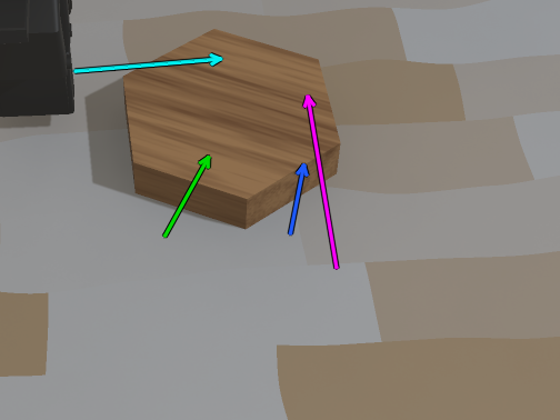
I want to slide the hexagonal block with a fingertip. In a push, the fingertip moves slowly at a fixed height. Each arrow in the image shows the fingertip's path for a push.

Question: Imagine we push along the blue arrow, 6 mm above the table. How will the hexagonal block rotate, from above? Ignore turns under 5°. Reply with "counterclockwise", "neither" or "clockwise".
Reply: counterclockwise
